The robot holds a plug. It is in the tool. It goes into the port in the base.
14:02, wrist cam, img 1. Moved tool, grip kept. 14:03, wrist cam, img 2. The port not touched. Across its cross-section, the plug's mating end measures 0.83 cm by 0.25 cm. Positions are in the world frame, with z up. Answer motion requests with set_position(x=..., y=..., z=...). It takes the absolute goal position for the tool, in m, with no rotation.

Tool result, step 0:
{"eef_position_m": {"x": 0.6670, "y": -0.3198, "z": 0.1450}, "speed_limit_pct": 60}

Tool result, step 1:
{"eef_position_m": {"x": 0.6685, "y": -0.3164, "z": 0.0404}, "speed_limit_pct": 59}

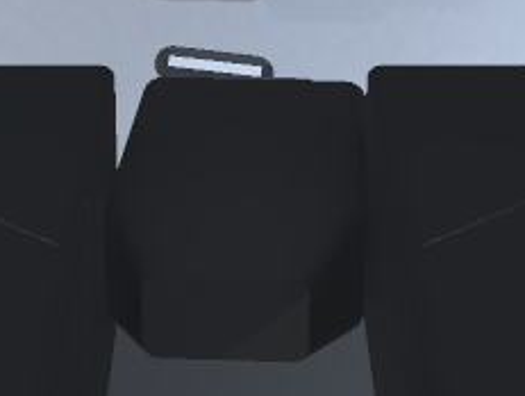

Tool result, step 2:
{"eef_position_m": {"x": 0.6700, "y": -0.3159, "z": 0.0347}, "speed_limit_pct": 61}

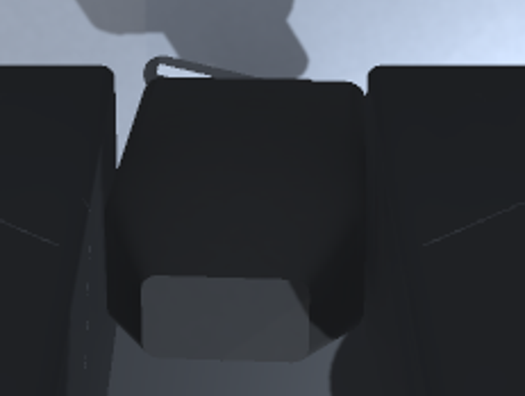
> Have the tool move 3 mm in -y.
set_position(x=0.6700, y=-0.3189, z=0.0347)

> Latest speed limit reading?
61%

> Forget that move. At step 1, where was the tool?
{"x": 0.6685, "y": -0.3164, "z": 0.0404}
